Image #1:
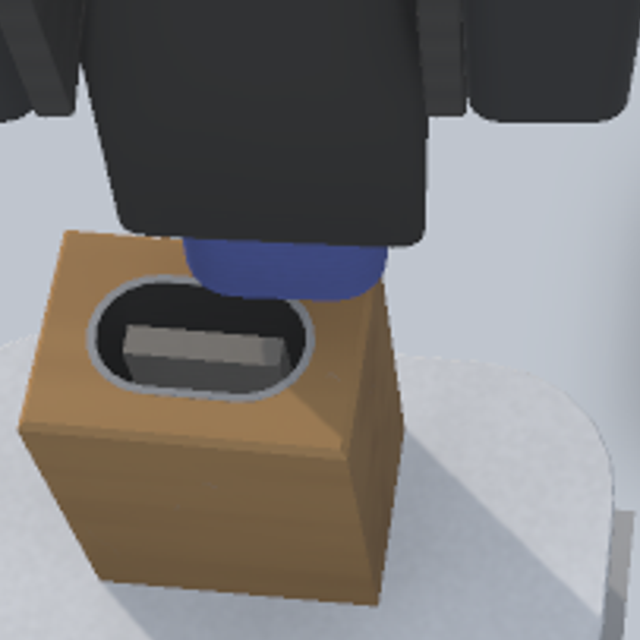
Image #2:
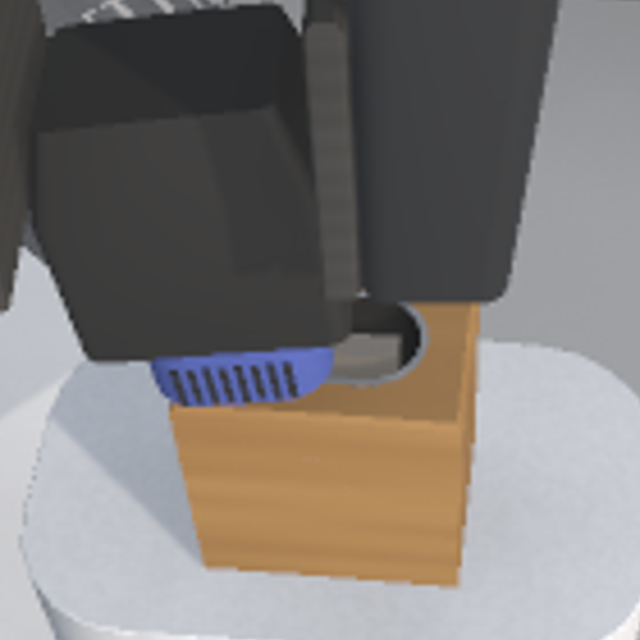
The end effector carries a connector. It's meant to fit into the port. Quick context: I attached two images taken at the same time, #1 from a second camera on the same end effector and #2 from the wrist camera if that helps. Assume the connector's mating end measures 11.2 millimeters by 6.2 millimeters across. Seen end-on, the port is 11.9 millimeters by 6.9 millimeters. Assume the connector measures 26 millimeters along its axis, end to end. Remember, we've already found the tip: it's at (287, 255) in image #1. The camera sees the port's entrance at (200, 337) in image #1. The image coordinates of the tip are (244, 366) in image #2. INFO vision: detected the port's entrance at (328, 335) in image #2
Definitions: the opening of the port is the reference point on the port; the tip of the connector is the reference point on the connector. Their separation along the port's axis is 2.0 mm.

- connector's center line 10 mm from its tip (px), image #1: (274, 130)
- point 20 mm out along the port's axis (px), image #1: (117, 84)
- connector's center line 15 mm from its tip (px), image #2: (197, 203)
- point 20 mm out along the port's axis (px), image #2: (309, 108)
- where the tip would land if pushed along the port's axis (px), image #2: (247, 385)
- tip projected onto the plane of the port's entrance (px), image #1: (292, 277)
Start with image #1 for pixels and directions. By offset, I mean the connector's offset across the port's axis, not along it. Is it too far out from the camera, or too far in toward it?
Too far out from the camera, 2.5 mm.
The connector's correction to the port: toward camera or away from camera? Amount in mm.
Toward camera, 2.5 mm.
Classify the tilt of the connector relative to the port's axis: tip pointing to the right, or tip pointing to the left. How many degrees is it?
4 degrees left
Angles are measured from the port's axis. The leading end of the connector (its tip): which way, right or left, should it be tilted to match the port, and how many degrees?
Right, 4°
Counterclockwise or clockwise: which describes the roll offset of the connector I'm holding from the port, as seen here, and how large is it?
Counterclockwise, 6°.
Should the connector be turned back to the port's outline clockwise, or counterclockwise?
clockwise
